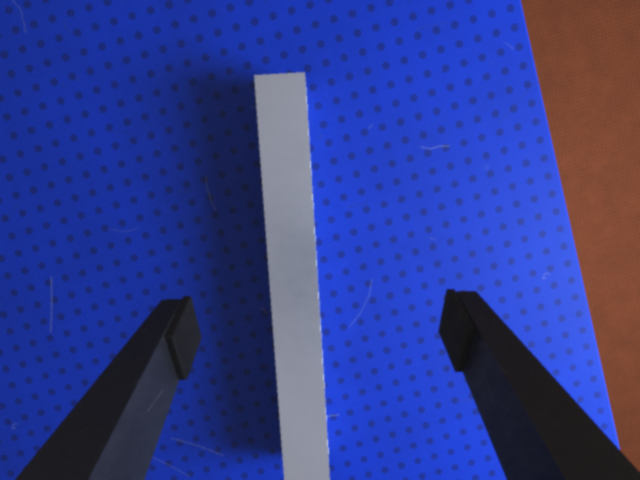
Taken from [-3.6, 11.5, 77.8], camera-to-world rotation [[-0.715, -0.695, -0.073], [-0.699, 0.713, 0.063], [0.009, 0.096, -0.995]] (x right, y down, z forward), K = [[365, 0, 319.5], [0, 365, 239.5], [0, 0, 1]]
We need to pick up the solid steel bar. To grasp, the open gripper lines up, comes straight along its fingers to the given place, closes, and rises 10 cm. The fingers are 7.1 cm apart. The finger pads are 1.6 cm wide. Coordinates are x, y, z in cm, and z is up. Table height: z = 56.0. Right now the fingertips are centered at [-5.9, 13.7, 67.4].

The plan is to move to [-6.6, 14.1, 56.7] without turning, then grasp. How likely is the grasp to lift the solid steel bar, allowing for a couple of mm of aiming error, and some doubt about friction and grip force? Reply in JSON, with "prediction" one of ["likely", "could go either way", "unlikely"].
{"prediction": "likely"}

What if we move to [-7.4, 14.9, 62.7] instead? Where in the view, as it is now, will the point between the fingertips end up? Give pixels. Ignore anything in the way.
[324, 325]

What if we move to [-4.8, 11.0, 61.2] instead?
[342, 213]
